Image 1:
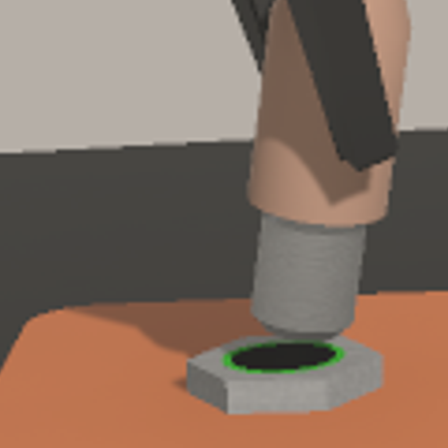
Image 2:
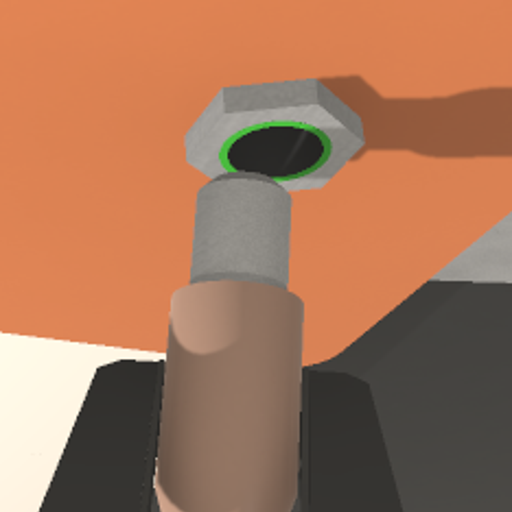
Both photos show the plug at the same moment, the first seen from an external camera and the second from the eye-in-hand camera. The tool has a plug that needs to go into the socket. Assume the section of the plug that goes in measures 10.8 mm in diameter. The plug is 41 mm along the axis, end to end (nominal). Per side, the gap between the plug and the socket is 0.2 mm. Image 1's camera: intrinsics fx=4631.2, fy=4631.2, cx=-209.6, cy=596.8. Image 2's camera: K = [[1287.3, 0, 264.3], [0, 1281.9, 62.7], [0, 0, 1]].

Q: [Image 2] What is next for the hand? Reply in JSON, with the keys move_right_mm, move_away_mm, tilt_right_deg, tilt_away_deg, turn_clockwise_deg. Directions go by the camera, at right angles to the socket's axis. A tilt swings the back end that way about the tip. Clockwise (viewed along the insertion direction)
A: {"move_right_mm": 3.8, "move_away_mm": -0.4, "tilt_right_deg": 8, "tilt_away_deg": -7, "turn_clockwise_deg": 0}

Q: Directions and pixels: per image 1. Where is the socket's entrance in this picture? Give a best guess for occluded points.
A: (283, 357)

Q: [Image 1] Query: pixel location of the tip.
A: (300, 330)

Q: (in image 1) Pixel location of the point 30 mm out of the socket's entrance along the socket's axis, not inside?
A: (268, 79)

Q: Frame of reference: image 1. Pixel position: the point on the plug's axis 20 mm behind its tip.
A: (324, 148)

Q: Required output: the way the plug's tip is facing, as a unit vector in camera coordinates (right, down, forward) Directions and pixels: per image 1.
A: [-0.08, 0.92, 0.38]

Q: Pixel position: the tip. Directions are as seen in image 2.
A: (245, 185)

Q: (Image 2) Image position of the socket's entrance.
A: (275, 152)

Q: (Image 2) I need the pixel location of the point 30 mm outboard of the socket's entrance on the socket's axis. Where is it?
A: (301, 399)

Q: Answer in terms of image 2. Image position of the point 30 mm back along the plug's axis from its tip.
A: (228, 452)

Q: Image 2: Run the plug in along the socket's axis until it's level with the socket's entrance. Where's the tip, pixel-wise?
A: (242, 157)

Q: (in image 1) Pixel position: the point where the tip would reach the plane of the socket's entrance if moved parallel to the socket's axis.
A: (302, 364)
